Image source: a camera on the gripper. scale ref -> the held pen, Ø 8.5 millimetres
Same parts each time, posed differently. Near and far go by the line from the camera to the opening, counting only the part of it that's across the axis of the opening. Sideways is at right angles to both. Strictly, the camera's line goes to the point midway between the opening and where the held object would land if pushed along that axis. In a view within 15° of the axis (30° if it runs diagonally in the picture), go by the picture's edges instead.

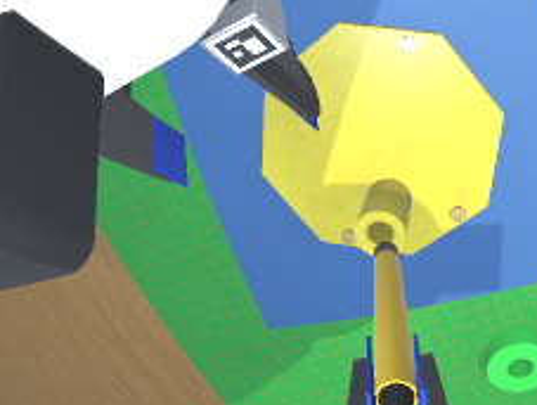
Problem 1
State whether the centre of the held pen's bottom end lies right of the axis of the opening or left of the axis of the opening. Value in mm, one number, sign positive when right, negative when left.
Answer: 3

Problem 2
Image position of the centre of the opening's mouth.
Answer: [380, 234]

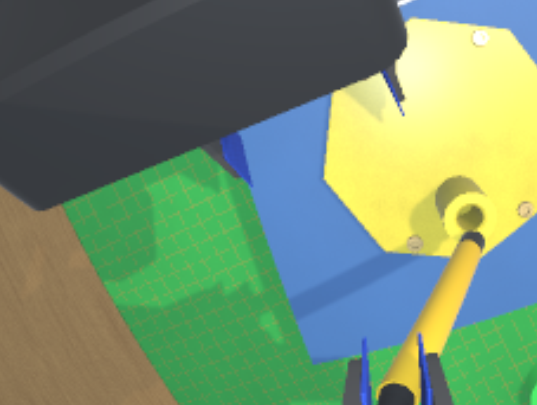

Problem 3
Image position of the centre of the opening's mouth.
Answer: [470, 218]

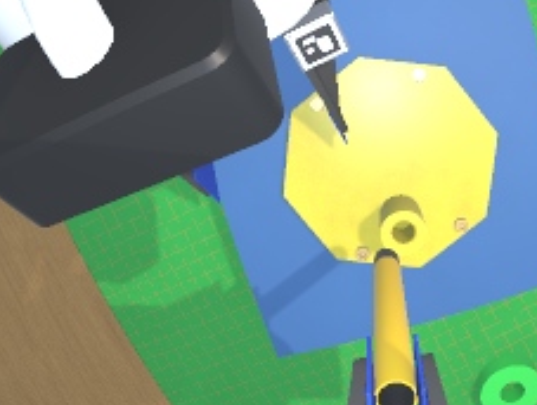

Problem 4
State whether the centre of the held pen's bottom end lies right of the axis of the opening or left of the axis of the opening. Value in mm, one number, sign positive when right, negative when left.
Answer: -7

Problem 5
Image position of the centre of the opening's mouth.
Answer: [403, 233]

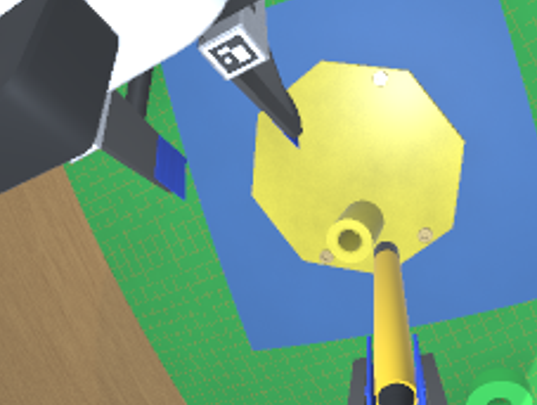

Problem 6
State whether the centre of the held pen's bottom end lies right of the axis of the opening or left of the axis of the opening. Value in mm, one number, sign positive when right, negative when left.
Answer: 13

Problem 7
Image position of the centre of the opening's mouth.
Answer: [349, 241]

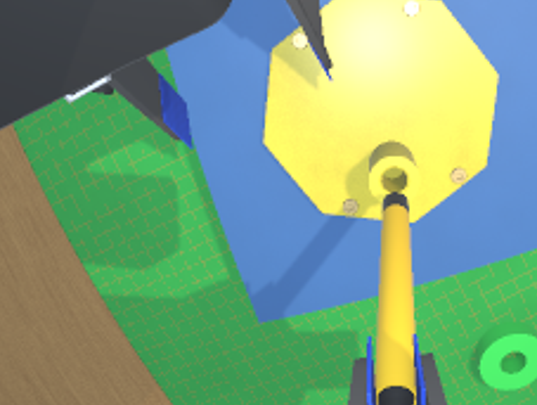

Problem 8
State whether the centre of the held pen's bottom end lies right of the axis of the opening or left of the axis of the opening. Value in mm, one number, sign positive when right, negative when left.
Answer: -1

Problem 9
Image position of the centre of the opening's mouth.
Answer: [394, 181]

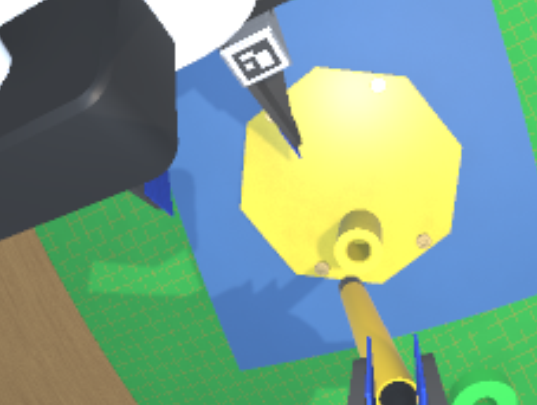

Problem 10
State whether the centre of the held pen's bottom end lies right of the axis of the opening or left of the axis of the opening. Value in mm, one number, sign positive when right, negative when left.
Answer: -2

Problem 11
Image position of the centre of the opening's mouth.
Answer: [358, 251]

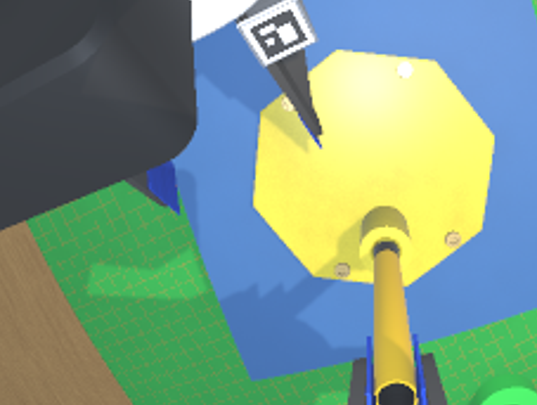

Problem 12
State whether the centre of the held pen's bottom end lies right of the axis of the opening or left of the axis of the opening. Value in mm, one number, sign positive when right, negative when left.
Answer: 0

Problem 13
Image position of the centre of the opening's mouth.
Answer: [386, 251]

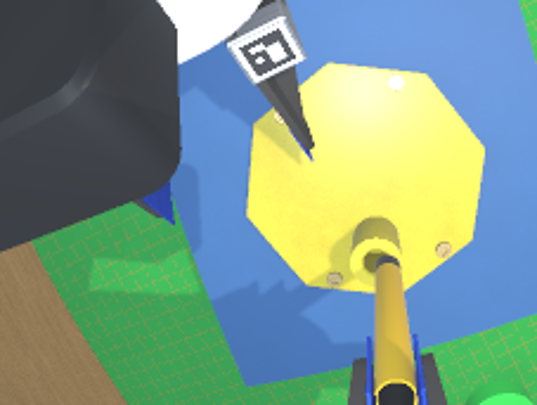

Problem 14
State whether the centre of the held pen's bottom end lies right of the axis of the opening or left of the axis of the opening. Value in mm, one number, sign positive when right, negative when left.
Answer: 4

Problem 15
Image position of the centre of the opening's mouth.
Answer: [376, 262]
